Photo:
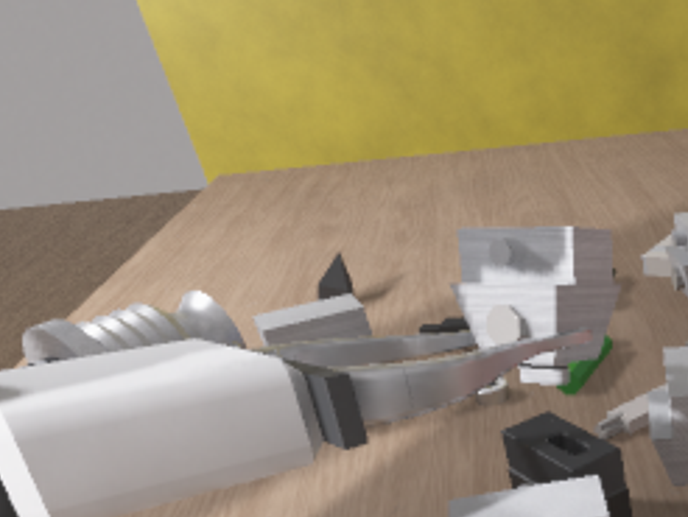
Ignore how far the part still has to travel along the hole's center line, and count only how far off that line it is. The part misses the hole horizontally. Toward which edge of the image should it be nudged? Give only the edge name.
right
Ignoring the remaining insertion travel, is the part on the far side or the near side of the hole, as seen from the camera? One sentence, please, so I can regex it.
It is on the far side.
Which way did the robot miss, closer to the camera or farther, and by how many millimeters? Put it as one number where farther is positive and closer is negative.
+10 mm
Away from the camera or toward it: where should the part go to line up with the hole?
Toward it
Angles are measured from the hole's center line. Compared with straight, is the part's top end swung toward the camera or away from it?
The top end is swung away from the camera.
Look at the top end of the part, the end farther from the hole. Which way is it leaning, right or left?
Right
